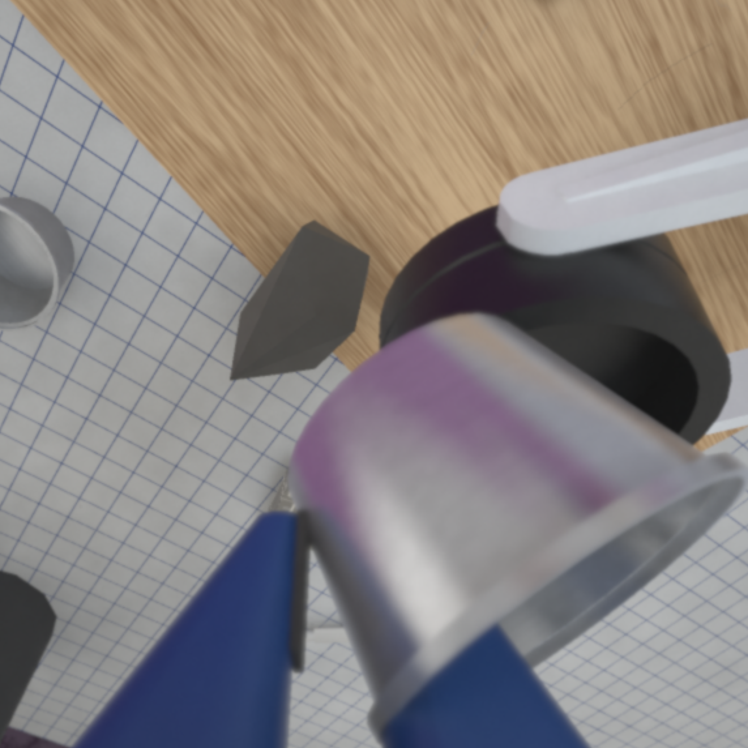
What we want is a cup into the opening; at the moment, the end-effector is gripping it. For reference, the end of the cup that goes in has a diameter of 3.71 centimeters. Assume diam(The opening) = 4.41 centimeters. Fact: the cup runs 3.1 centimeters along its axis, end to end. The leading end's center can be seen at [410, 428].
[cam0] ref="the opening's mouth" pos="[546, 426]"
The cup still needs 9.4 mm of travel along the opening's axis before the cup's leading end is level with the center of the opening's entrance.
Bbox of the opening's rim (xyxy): [409, 322, 698, 497]
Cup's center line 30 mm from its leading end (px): [559, 614]
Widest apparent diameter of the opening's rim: 295 px
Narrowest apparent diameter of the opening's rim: 166 px
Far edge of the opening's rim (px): [547, 495]
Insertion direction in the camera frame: [0.01, -0.81, 0.59]
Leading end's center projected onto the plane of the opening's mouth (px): [407, 376]
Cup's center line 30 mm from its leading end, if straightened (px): [425, 650]
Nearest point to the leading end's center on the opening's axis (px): [557, 475]

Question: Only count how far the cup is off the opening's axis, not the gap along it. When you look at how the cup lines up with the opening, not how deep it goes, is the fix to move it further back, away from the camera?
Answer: Yes

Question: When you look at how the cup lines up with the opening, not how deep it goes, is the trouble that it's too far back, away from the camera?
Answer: No

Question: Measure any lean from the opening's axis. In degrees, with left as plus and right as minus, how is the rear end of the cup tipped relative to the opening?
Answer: -29°

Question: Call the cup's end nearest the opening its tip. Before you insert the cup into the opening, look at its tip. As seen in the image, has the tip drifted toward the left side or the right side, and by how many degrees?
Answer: The left side, 29 degrees
